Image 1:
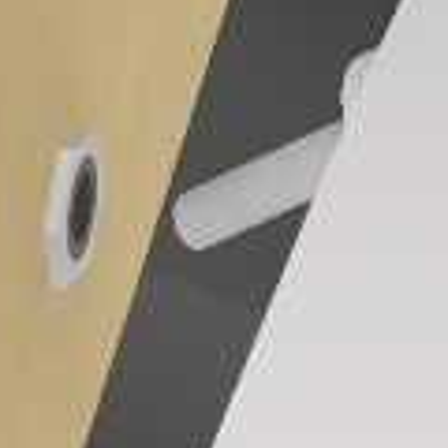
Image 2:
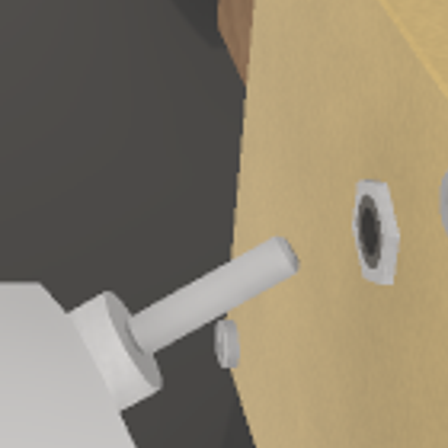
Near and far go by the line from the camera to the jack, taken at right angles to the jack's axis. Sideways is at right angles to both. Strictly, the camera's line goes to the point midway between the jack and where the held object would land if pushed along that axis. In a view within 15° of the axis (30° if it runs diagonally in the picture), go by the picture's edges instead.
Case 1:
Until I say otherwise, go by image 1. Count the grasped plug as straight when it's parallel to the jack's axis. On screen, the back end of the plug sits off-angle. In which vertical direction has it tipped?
Up
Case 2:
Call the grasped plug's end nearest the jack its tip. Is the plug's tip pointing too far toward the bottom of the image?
Yes
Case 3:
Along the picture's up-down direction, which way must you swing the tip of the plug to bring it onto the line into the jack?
Upward
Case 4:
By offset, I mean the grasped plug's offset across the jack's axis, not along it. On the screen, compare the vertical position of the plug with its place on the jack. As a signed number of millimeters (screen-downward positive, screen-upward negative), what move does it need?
-0.8 mm
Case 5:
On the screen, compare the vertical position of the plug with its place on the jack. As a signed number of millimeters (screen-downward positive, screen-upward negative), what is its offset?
+0.8 mm
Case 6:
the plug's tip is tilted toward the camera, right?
no
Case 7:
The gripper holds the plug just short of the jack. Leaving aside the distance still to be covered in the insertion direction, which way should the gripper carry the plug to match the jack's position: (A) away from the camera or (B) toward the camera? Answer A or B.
A
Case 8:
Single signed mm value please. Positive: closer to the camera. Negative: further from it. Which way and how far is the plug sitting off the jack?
1.7
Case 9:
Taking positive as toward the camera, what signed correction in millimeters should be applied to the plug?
-1.7 mm
